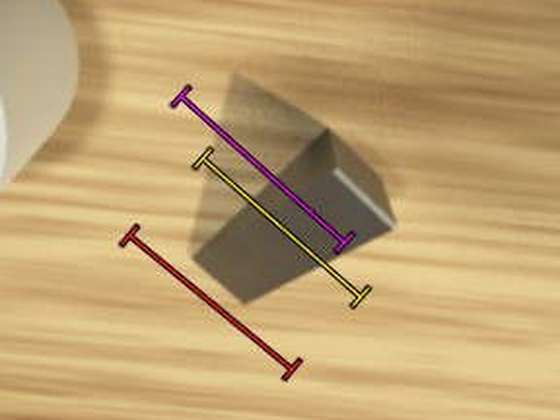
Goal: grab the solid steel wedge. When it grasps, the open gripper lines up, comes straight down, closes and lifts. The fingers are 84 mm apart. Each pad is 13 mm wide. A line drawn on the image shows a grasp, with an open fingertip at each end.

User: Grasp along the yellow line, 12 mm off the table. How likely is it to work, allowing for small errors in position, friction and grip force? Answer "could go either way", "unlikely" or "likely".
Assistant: likely
